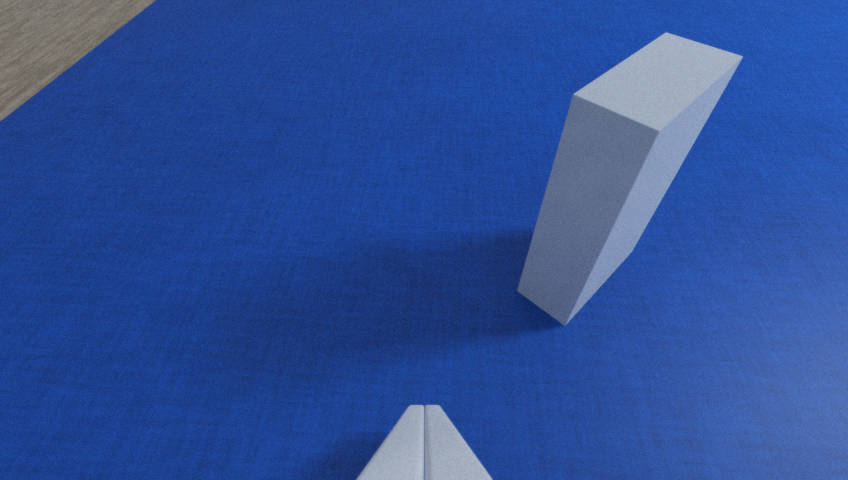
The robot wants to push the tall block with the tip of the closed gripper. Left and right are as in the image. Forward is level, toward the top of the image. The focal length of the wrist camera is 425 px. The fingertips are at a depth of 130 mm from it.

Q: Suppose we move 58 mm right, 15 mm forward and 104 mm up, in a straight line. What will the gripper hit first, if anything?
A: Nothing
